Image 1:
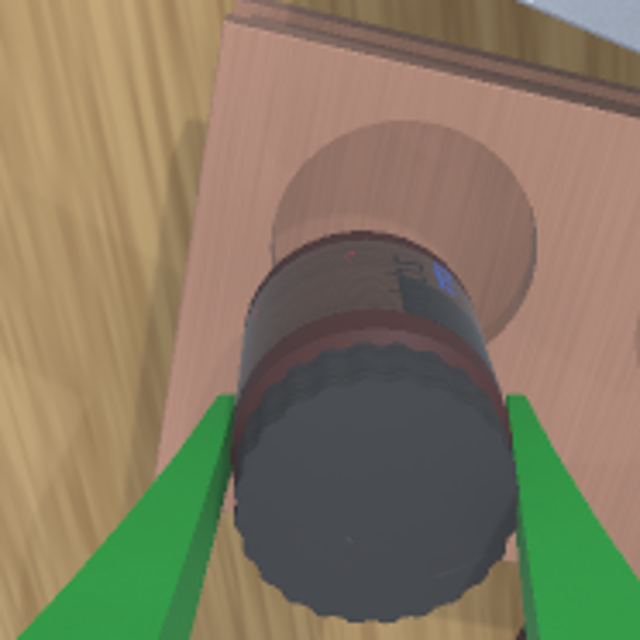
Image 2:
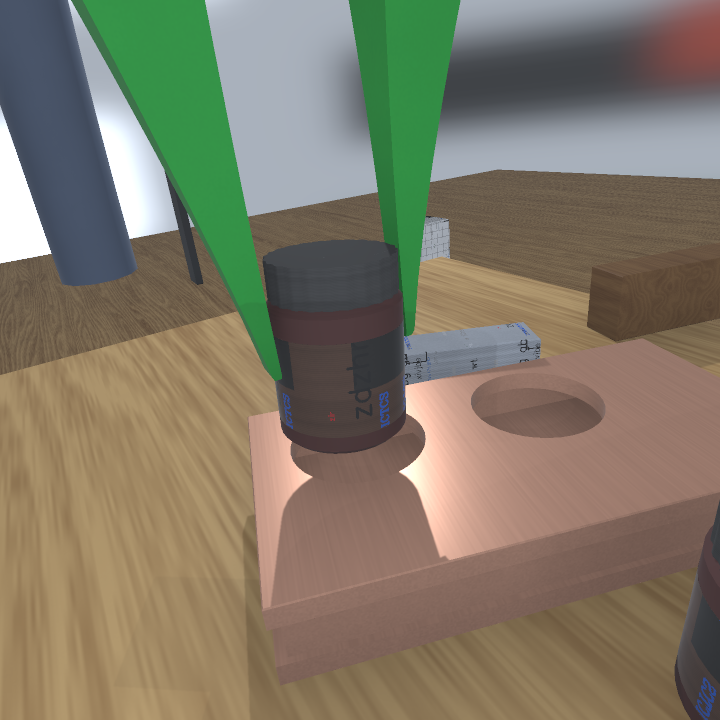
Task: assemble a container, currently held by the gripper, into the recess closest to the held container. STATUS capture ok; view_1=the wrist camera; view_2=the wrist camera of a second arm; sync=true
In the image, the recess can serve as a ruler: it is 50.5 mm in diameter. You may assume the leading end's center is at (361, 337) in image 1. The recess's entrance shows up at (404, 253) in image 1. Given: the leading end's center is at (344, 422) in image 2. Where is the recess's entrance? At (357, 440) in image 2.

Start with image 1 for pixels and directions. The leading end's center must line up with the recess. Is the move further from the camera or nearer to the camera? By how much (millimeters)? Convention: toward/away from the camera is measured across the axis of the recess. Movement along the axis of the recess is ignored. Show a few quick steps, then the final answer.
Image 1: leading end at (361, 337), recess at (404, 253)
Image 2: leading end at (344, 422), recess at (357, 440)
Let g be the gap along the axis, d the offset away from image 1's camera, and s the offset to the right in image 1
s ≈ -8.4 mm
In image 1 it looks 14.6 mm out along the axis: 0.36 g + 0.93 d + 0.05 s = 14.6
In image 2 it looks 6.4 mm out along the axis: 0.83 g - 0.51 d + 0.21 s = 6.4
Solving: g = 16.0 mm, d = 10.0 mm
Answer: 10.0 mm nearer

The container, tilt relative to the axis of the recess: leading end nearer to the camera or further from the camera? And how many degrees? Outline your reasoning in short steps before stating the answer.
Leading end at (361, 337)
50 mm back along its center line: (375, 479)
If it were straight, that would be at (358, 484)
The difference has a component of 3.9 px nearer to the camera
At about 5.89 px/mm, that's 3.9 / 5.89 = 0.7 mm
Its back end leans asin(0.7 / 50) = 1° that way, so its leading end points further from the camera
Answer: 1° further

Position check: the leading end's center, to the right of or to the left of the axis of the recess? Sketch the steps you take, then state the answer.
Leading end at (361, 337), recess at (404, 253)
Gap along the axis ≈ 16.0 mm
Pushed straight in, it lands at (361, 302)
Its miss has a component of 44.1 px to the left
Scale that way ≈ 5.23 px/mm
Offset = 44.1 / 5.23 = 8.4 mm
Answer: left
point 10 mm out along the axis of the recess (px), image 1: (406, 273)
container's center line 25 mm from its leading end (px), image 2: (338, 354)
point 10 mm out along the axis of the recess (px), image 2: (354, 417)
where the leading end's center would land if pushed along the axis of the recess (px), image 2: (349, 461)
